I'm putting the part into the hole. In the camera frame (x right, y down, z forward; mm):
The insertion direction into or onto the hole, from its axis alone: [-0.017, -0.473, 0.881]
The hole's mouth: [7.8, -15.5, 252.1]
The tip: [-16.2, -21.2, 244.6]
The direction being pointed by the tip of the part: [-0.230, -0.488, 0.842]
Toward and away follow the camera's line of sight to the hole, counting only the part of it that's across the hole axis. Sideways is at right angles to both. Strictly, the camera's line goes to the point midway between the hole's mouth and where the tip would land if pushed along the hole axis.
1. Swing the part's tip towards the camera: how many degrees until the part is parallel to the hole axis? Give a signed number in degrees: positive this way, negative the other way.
-2
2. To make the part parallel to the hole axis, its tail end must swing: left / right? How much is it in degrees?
Left, 12°
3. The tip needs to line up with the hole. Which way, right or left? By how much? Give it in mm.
Right, 24.1 mm
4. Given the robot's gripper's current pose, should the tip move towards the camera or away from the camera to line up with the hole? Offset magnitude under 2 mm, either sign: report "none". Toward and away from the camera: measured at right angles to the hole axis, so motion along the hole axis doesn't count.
Away
